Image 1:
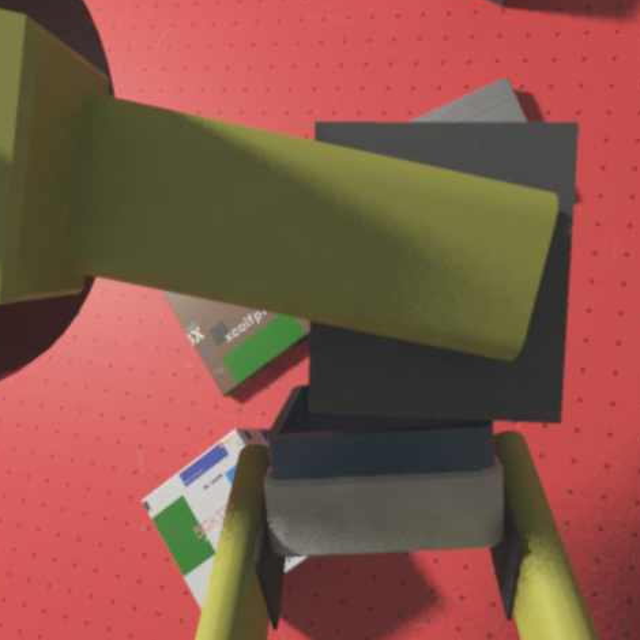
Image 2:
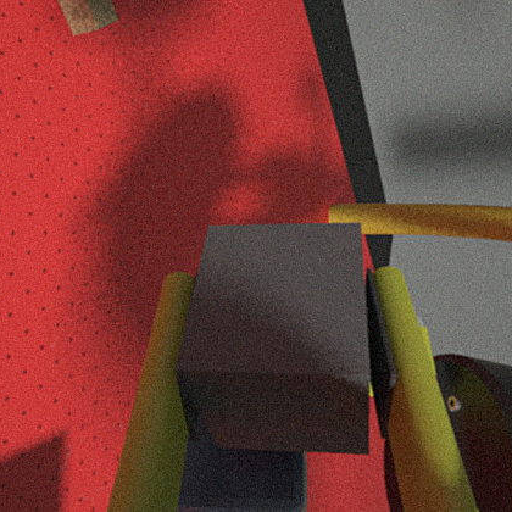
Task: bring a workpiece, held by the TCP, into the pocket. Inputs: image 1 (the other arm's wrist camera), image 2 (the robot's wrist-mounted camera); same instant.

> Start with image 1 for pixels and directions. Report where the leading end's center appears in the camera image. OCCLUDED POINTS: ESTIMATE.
(425, 398)

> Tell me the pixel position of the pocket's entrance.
(377, 401)

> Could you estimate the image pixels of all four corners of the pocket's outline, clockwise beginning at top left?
(302, 386), (452, 377), (482, 423), (278, 434)

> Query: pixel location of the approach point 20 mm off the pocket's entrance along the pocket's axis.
(372, 313)

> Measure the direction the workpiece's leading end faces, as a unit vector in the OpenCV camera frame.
[-0.03, 1.00, 0.08]

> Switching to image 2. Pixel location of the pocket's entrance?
(223, 415)

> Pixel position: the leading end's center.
(296, 377)

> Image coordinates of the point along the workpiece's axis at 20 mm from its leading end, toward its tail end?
(288, 342)

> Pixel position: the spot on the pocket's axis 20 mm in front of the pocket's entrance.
(215, 392)

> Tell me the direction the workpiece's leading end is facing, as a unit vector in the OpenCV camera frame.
[0.14, 0.72, 0.68]

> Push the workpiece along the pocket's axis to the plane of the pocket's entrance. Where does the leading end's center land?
(296, 384)

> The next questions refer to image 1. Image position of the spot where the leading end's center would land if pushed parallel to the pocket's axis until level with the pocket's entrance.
(427, 427)

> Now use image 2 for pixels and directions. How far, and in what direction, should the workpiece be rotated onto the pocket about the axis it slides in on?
3 degrees counterclockwise

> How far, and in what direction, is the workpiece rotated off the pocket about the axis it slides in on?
3 degrees clockwise

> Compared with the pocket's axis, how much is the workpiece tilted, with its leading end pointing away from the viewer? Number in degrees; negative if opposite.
-6

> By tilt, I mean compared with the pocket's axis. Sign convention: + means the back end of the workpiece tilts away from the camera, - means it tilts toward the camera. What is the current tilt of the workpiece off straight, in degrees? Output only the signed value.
+6

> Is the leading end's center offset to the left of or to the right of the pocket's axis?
right

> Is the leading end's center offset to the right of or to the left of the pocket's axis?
right

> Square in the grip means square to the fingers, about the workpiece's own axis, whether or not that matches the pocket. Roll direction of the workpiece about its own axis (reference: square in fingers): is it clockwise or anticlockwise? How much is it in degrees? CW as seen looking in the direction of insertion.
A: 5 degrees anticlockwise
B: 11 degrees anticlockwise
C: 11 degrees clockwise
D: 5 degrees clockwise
D

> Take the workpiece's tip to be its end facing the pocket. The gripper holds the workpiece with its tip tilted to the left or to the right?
The tip is tilted to the right.

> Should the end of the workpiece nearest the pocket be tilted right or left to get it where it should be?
left

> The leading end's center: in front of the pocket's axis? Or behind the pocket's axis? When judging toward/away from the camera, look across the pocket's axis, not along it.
behind

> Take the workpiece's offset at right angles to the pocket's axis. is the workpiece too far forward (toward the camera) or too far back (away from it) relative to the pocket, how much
too far back, 4.8 mm

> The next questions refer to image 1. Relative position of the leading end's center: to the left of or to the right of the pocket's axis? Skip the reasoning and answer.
right
